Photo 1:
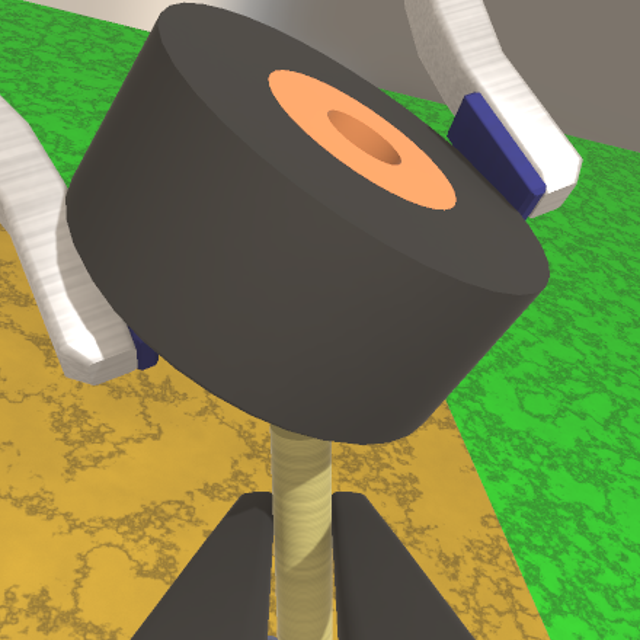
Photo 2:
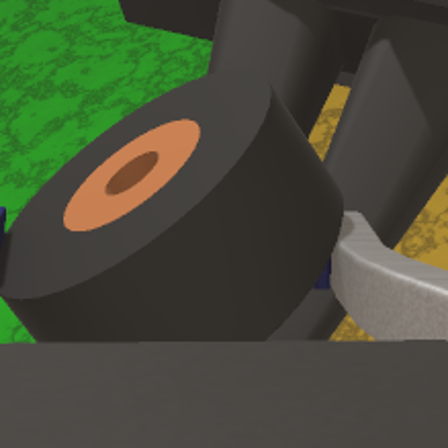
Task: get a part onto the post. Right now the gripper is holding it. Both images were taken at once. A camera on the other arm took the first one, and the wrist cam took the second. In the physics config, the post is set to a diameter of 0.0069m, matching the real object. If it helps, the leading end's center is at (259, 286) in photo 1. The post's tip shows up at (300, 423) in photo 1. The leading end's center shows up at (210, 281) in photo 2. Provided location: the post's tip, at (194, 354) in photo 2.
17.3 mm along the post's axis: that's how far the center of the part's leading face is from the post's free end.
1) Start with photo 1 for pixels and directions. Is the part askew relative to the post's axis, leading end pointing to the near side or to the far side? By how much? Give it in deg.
Far side, 9°
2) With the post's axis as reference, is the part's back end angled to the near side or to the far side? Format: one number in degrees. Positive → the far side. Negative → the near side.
-9
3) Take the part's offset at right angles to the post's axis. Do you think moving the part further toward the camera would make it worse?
Yes
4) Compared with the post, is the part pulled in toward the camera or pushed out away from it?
Pulled in
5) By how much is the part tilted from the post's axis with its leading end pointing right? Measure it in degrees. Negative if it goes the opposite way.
-33
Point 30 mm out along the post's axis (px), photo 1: (295, 160)
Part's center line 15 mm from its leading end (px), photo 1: (340, 171)
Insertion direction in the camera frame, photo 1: [0.02, 0.93, 0.37]
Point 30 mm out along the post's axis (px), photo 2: (166, 224)
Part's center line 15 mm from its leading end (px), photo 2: (149, 196)
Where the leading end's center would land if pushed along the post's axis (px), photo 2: (223, 353)
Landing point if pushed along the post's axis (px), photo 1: (265, 431)
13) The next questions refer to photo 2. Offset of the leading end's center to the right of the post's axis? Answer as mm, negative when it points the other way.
4.1
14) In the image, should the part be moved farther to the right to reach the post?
No
